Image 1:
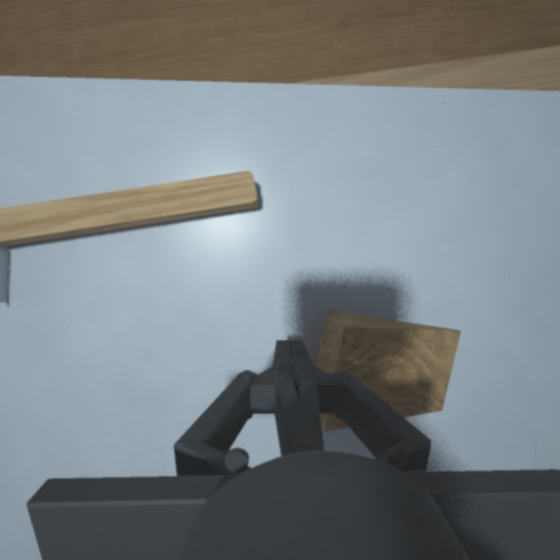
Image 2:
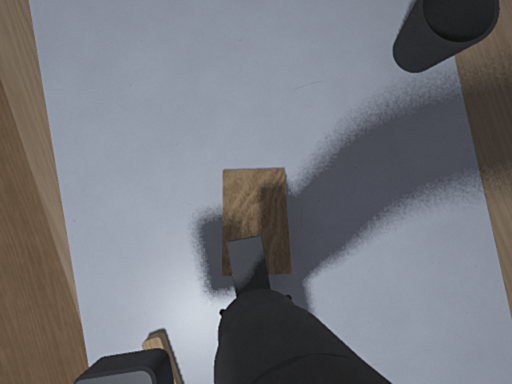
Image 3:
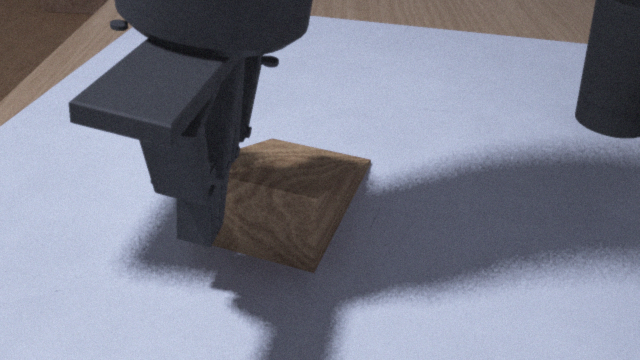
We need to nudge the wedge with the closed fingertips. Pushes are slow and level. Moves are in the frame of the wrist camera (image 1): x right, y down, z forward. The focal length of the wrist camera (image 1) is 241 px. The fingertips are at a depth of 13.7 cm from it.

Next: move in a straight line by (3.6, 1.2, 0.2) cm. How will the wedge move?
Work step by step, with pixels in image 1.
The push goes from (289, 351) to (351, 370).
In image 1, it goes mostly right.
The center of mass is at (374, 366). Projected to the push's height, it's at (386, 380).
The push's line passes through the center of mass.
Pushing right, through the center of mass, slides it with almost no turn.
Answer: It slides along with almost no turn.

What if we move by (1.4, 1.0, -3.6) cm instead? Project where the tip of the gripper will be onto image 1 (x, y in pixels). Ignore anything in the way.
(326, 399)

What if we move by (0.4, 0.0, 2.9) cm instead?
(294, 338)
